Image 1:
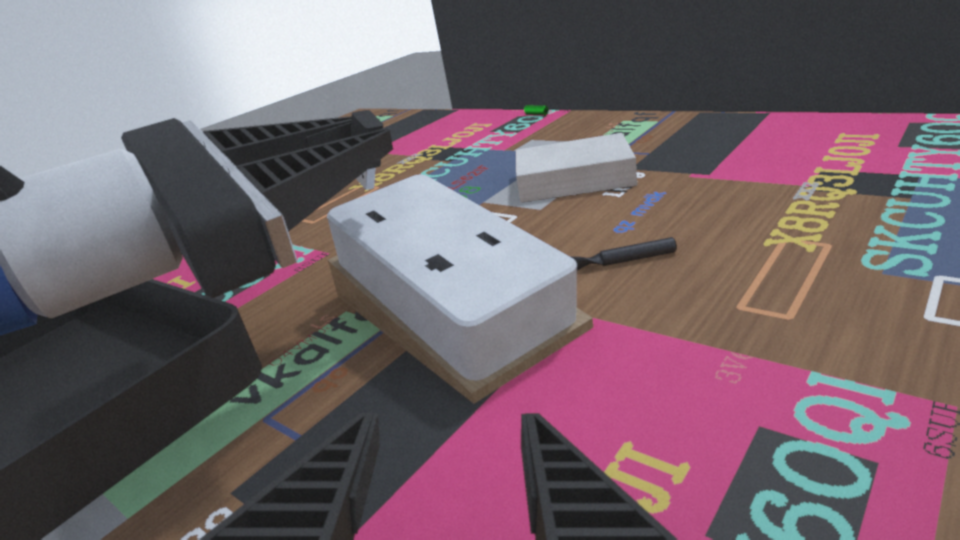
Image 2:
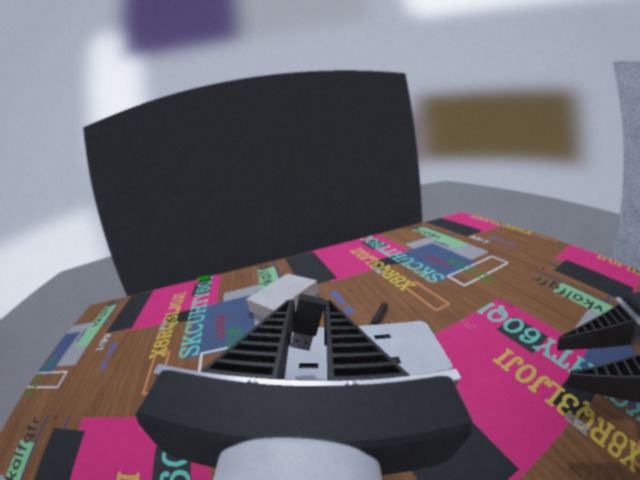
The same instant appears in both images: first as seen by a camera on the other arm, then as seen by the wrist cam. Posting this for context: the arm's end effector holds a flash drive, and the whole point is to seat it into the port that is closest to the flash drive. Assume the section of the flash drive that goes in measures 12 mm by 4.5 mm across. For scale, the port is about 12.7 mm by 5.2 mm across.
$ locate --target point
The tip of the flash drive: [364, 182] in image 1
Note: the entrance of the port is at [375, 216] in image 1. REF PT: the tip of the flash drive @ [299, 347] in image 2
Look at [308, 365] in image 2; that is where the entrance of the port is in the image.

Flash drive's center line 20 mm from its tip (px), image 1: [366, 145]
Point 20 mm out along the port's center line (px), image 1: [367, 179]
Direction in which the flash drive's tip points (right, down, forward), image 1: [-0.17, 0.74, 0.65]
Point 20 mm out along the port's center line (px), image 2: [307, 343]
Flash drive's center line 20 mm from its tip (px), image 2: [306, 319]
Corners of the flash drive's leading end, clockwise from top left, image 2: [290, 343], [309, 347], [309, 351], [289, 347]
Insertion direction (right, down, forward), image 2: [0.00, 0.95, 0.31]
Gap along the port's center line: 16.6 mm
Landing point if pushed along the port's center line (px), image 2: [301, 365]
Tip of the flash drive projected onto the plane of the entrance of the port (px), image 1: [370, 213]

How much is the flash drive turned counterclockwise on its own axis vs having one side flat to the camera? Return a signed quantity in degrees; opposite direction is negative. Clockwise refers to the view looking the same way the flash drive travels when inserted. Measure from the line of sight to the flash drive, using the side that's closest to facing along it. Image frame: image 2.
+5

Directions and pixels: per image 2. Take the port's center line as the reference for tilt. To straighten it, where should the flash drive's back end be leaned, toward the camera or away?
It should be leaned toward the camera.

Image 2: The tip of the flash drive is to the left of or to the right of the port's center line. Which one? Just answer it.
Left

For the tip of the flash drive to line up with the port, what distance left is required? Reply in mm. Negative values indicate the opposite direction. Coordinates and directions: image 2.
-4.8

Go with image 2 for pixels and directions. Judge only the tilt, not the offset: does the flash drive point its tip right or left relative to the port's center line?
Left

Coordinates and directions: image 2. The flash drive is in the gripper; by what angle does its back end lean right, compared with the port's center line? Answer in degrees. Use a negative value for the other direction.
+14

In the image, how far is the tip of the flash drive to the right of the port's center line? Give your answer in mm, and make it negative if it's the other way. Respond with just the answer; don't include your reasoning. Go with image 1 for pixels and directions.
-2.0

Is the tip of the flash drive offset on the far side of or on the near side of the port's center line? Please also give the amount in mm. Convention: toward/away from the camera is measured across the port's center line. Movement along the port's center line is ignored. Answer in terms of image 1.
4.4 mm to the far side

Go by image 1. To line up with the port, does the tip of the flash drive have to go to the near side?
Yes

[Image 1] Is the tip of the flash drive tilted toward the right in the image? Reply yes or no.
no

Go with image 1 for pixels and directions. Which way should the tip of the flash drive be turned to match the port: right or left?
Right
